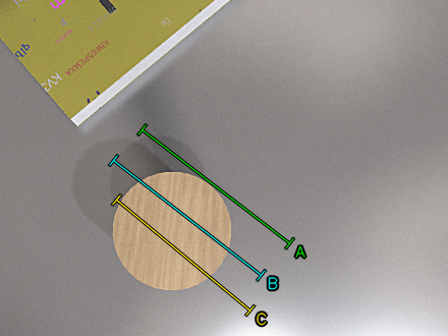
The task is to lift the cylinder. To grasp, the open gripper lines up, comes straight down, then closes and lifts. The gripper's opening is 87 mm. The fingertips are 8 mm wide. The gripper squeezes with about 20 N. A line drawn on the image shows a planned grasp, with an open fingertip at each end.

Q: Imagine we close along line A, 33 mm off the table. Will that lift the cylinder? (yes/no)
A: no
